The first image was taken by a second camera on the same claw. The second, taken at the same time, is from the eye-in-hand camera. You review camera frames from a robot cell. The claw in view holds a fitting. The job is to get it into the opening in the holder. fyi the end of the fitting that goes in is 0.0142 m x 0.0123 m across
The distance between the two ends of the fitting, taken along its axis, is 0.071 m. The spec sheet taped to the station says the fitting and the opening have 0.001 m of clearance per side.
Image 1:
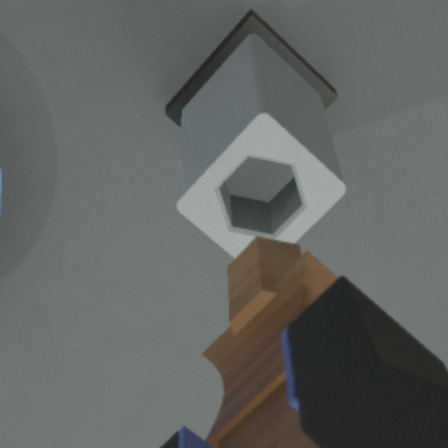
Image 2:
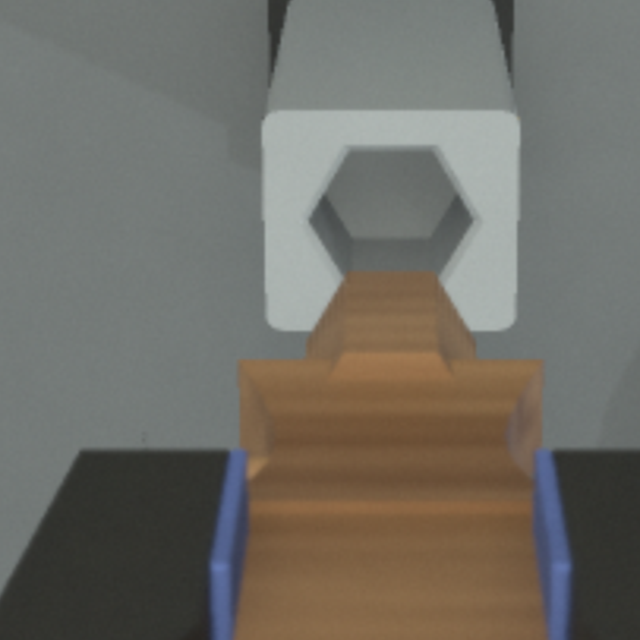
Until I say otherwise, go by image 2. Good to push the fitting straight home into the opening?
Yes. It's lined up and straight, so guide it straight in.
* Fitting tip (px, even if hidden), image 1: (269, 272)
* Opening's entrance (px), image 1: (261, 197)
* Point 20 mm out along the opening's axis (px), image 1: (265, 240)
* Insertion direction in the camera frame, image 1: [0.00, -0.56, 0.83]
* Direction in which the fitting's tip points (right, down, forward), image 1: [0.00, -0.56, 0.83]
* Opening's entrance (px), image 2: (390, 222)
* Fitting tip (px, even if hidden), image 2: (390, 337)
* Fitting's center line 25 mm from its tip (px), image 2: (390, 451)
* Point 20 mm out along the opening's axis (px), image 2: (390, 287)
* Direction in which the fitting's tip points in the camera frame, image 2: [0.00, -0.36, 0.93]
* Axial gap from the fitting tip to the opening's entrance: 33 mm
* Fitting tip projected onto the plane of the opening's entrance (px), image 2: (390, 222)
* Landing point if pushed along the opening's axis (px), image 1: (261, 197)
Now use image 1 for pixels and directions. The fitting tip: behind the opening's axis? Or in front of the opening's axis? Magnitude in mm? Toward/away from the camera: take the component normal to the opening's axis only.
0 mm
